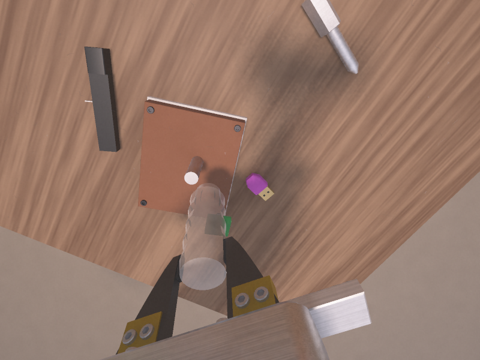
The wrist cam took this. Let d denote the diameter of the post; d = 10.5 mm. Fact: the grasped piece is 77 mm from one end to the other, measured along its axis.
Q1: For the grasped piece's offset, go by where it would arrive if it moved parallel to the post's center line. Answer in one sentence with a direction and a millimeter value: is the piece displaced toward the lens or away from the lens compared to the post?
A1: It is displaced 6.3 mm away from the lens.

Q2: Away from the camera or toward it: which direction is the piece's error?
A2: Away from the camera.

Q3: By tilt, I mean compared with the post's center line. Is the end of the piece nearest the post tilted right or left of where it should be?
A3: left

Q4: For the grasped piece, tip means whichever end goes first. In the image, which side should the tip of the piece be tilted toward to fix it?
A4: Right

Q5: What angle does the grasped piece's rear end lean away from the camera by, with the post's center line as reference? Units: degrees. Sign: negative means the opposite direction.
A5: 3

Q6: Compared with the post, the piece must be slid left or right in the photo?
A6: Left

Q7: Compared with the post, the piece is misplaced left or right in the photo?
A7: Right
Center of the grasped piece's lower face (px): [208, 193]
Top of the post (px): [191, 178]
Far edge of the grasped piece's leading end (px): [205, 203]
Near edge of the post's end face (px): [192, 172]
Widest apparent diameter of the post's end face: 14 px
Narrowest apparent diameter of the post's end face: 12 px
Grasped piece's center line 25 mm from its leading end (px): [206, 213]
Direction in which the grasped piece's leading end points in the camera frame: [-0.07, -0.48, 0.87]
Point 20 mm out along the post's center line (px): [186, 190]
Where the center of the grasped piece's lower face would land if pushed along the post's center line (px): [208, 190]
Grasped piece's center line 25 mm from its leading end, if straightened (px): [204, 211]
